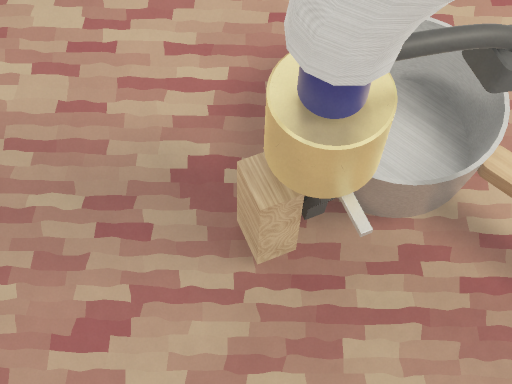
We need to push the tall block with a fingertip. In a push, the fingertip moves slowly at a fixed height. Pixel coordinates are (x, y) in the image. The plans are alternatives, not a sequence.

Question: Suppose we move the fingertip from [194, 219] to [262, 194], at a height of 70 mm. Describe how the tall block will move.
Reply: It starts to tip over.

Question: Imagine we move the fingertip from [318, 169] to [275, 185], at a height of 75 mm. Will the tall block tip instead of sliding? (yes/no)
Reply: yes
